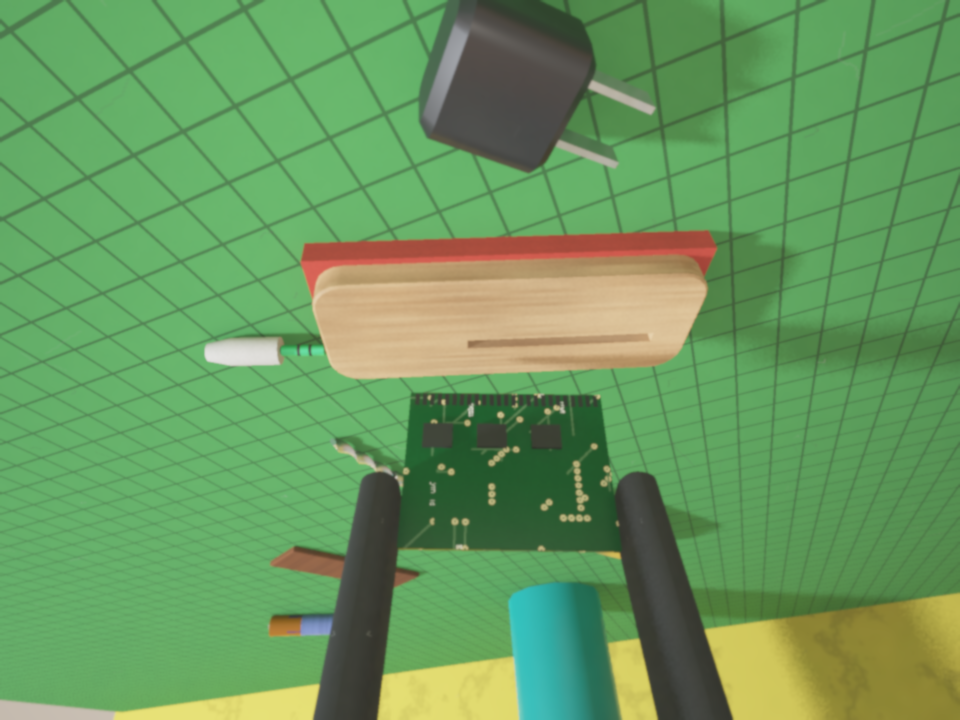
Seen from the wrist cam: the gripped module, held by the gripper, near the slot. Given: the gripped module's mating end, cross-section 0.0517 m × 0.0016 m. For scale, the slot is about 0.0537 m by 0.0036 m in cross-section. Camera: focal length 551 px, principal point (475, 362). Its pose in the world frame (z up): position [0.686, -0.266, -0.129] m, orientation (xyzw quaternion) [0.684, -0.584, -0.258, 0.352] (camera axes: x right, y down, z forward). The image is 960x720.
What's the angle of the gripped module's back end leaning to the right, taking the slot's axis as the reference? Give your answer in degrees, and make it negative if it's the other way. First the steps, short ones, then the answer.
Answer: Leading end at (505, 394)
30 mm back along its center line: (508, 500)
If it were straight, that would be at (516, 497)
The difference has a component of 9.7 px to the left
At about 4.13 px/mm, that's 9.7 / 4.13 = 2.3 mm
Its back end leans asin(2.3 / 30) = 4° that way, so its leading end points to the right
So: -4

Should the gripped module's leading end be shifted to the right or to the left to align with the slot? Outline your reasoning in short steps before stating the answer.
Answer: Leading end at (505, 394), slot at (560, 340)
Gap along the axis ≈ 15.8 mm
Pushed straight in, it lands at (500, 350)
Its miss has a component of 60.5 px to the left
Scale that way ≈ 3.46 px/mm
Offset = 60.5 / 3.46 = 17.5 mm
So: Right

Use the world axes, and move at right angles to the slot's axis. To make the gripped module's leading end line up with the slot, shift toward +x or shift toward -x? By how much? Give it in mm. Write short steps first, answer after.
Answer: Move to the right ≈ 17.5 mm, along [0.35, -0.93, 0.00]
Move away from the viewer ≈ 0.0 mm, along [-0.93, -0.35, 0.00]
x: 17.5 × 0.35 + 0.0 × -0.93 = 6.1 mm
So: 6.1 mm +x

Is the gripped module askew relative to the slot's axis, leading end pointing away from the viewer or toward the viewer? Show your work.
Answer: Leading end at (505, 394)
30 mm back along its center line: (508, 500)
If it were straight, that would be at (516, 497)
The difference has a component of 2.6 px away from the viewer
At about 1.77 px/mm, that's 2.6 / 1.77 = 1.5 mm
Its back end leans asin(1.5 / 30) = 3° that way, so its leading end points toward the viewer
So: Toward

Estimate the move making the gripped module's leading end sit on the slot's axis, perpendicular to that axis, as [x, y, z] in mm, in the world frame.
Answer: [6.2, -16.3, 0.0]

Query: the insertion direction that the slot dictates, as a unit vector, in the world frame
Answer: [0.00, 0.00, -1.00]

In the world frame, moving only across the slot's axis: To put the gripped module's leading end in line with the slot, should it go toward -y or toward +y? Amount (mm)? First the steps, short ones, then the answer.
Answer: Move to the right ≈ 17.5 mm, along [0.35, -0.93, 0.00]
Move away from the viewer ≈ 0.0 mm, along [-0.93, -0.35, 0.00]
y: 17.5 × -0.93 + 0.0 × -0.35 = -16.3 mm
So: 16.3 mm -y
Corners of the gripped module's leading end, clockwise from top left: (413, 391), (598, 394), (596, 397), (413, 395)
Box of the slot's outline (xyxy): [467, 333, 653, 348]
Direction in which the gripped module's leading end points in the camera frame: [0.01, -0.82, 0.57]
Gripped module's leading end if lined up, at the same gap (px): (569, 385)
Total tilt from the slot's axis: 5°
